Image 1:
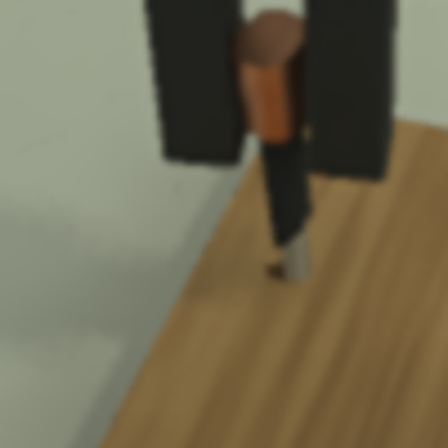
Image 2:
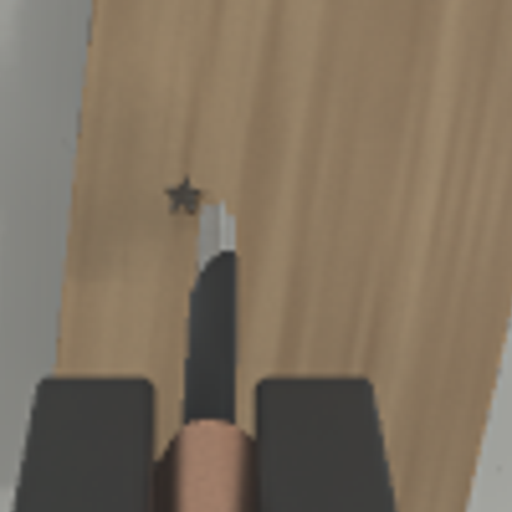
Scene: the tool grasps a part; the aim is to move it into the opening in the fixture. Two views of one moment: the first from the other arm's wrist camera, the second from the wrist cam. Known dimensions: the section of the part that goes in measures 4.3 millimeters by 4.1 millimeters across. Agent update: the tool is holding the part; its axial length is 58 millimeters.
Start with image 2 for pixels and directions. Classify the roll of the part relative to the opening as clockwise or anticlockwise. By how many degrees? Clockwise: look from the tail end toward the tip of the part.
Can't tell exactly from this view: somewhere between 29° clockwise and 5° anticlockwise. A closer look or another angle would help.
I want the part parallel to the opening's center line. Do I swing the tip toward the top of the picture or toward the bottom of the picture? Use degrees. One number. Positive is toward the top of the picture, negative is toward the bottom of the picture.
-18
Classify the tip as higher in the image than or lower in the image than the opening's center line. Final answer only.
Lower
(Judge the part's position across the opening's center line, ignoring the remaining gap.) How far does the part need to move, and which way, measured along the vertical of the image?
1.7 mm toward the top
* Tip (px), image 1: (298, 274)
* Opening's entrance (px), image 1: (277, 271)
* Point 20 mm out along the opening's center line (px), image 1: (281, 172)
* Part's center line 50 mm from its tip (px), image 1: (274, 77)
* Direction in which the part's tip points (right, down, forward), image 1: [0.11, 0.37, 0.92]
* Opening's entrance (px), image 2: (184, 198)
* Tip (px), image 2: (215, 214)
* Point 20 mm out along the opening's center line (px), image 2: (186, 243)
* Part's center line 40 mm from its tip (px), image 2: (206, 446)
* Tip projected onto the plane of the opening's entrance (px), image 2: (215, 212)
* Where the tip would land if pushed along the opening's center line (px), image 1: (298, 280)
